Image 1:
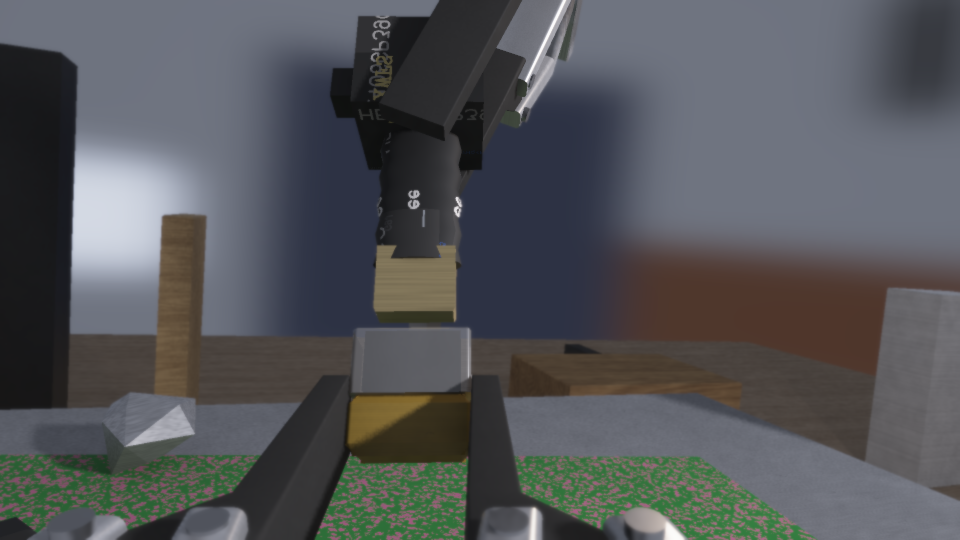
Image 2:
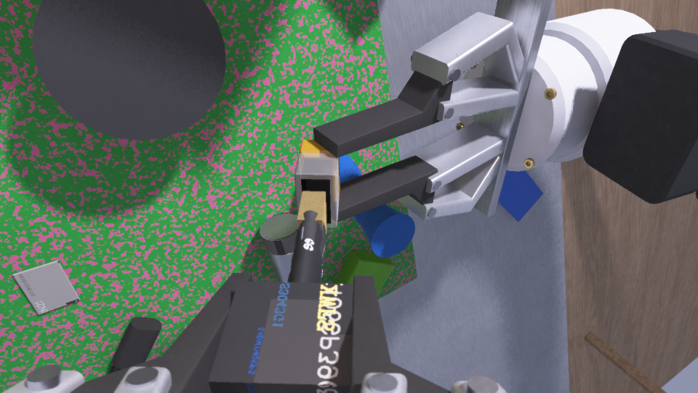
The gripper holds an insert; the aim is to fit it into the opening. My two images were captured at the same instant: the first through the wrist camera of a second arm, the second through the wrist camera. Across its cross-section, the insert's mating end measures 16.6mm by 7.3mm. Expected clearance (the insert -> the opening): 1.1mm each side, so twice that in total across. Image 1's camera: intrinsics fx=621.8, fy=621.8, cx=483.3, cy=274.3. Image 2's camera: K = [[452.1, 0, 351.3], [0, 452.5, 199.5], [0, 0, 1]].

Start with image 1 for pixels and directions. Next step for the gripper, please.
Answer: It's lined up and straight, so push it straight in.

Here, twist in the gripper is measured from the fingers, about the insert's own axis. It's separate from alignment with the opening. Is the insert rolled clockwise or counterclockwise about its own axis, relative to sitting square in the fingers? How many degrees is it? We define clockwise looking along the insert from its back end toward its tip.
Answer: 0 deg
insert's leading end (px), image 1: (415, 317)
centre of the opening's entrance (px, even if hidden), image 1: (414, 338)
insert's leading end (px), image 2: (315, 210)
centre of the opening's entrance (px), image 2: (316, 202)
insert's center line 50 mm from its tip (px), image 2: (297, 339)
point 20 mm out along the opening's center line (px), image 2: (310, 242)
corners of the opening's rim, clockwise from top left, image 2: (300, 179), (329, 179), (330, 223), (303, 223)
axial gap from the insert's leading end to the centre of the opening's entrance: 4.6 mm
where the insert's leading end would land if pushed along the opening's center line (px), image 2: (316, 202)
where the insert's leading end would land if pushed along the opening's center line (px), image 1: (414, 338)

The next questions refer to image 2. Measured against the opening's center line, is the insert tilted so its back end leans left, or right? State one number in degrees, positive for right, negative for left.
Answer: 0
